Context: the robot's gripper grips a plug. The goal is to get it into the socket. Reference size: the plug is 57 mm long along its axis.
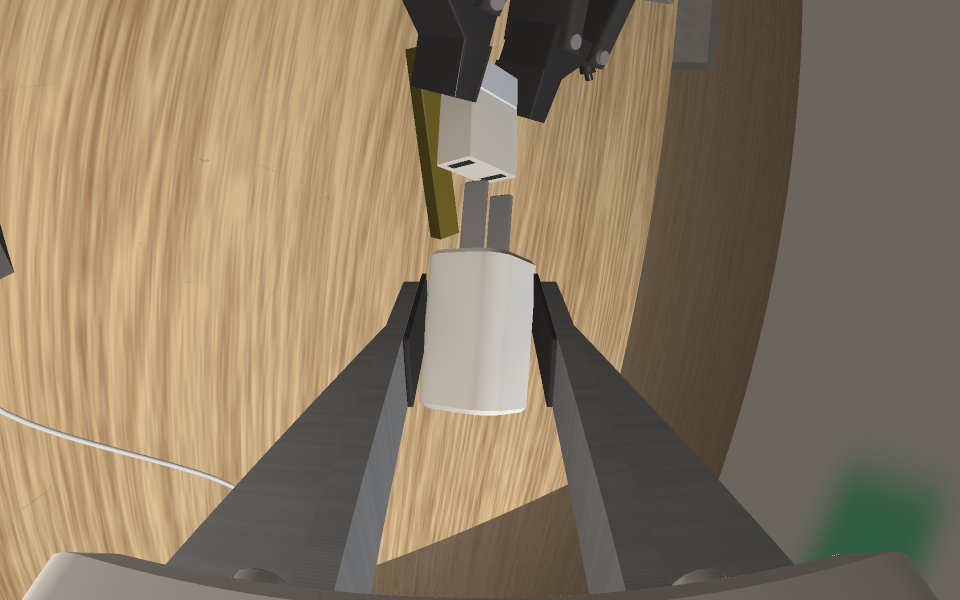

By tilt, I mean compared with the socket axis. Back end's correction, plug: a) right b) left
a
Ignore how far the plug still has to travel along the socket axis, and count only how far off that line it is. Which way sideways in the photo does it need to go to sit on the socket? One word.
left
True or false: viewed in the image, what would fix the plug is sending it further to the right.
False
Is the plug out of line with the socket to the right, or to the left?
right
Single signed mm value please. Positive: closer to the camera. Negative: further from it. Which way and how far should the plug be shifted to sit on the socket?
4.5
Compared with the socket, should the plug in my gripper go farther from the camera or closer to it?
It should go closer to the camera.
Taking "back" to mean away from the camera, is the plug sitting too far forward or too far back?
too far back
